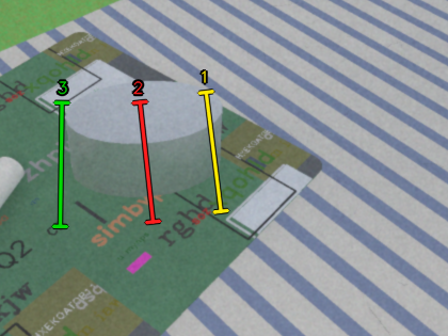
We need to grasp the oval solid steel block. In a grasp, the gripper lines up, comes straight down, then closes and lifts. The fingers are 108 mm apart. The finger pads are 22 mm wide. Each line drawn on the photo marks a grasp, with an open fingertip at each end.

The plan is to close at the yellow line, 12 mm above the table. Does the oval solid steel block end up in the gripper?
No.
